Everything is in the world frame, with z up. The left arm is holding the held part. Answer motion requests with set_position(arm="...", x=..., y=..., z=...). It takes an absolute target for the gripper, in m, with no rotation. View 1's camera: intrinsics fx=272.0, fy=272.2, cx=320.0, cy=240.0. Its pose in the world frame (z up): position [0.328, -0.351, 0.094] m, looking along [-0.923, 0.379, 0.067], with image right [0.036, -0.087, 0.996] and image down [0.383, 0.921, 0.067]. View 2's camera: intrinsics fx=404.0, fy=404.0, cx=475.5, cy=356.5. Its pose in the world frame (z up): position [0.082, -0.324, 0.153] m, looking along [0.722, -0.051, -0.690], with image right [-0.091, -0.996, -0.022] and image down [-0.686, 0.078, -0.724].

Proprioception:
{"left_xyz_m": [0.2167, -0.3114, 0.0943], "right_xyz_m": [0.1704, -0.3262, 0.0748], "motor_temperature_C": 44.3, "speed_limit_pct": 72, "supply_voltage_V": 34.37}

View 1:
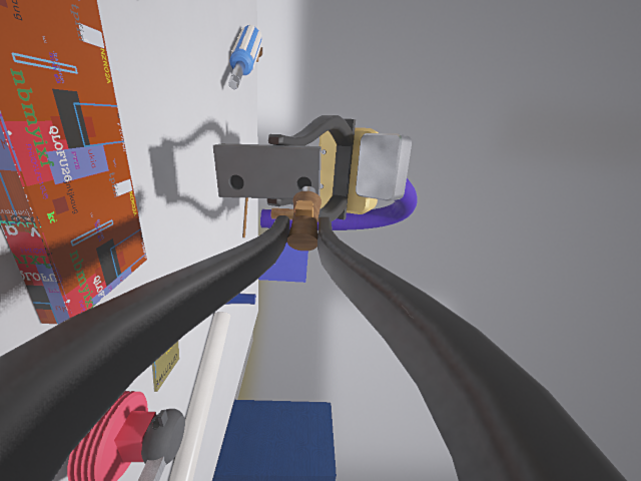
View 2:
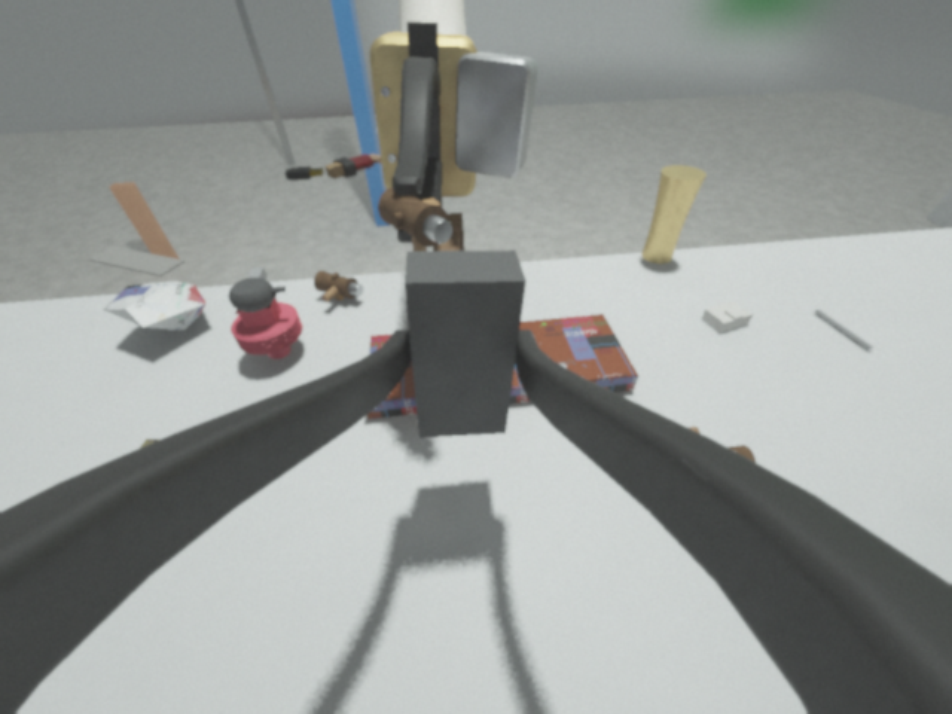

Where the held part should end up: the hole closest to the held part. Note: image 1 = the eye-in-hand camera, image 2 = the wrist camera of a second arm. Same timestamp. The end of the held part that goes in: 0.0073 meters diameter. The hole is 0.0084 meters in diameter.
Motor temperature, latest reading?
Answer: 44.3 C

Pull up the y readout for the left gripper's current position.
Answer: -0.3114 m

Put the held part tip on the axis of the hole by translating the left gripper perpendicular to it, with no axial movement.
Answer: set_position(arm="left", x=0.2166, y=-0.3102, z=0.0913)
